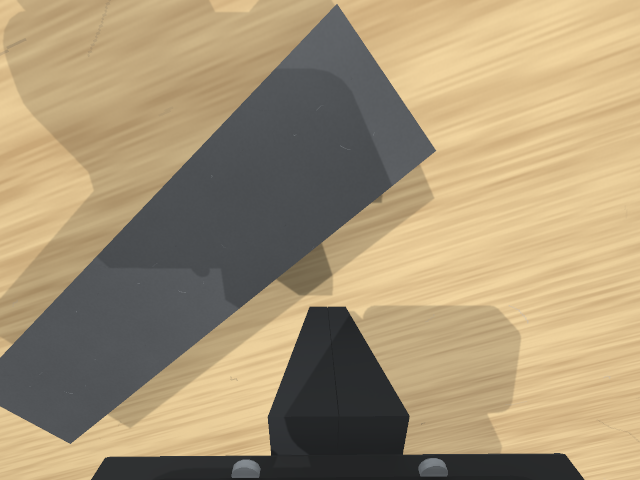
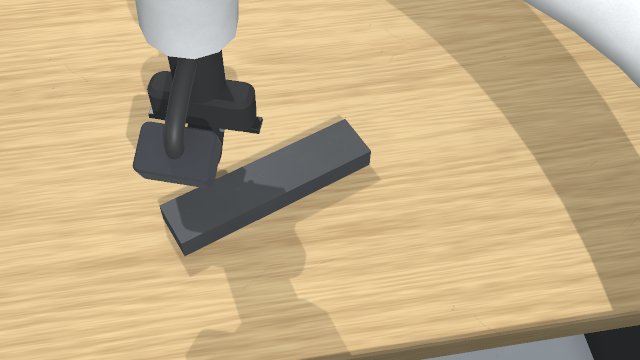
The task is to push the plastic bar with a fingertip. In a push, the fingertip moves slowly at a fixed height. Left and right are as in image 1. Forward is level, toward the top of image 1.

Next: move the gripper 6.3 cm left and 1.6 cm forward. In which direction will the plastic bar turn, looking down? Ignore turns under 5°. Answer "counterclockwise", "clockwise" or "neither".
neither
